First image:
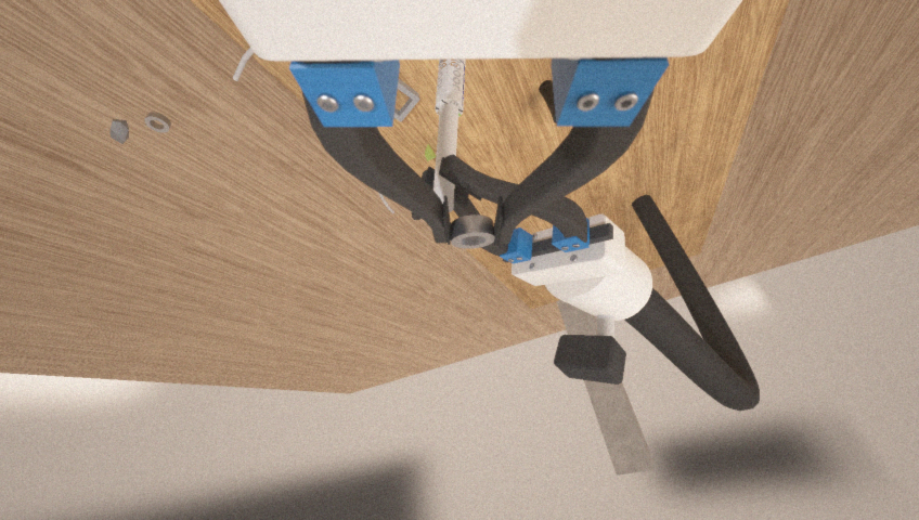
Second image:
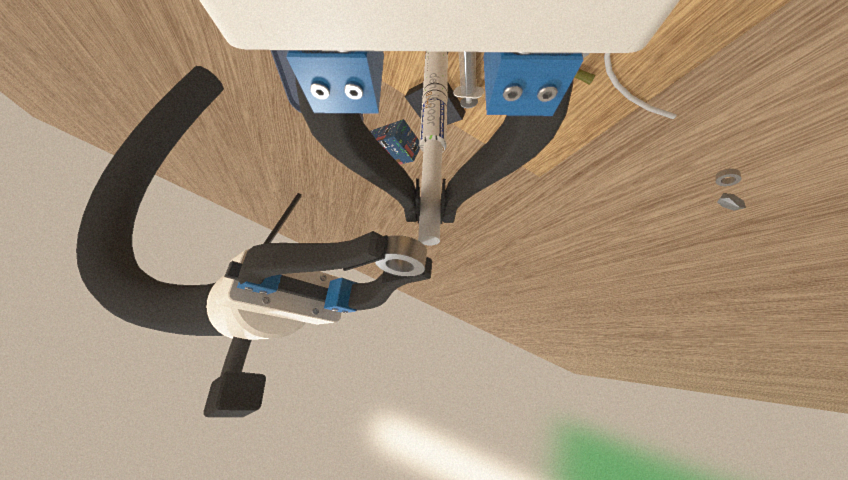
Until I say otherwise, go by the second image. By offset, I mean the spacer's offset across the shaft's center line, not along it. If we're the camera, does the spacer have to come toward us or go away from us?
away from us

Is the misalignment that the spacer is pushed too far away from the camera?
No

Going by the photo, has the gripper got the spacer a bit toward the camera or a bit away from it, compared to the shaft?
A bit toward the camera, 9.7 mm.

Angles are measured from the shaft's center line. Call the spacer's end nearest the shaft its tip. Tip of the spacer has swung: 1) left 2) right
2

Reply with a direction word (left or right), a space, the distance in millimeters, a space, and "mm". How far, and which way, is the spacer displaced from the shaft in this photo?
left 12.1 mm

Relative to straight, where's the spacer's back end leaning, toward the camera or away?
It's leaning toward the camera.

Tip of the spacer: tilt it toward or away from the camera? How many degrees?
Toward, 4°

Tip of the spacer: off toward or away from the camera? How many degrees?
Away, 4°
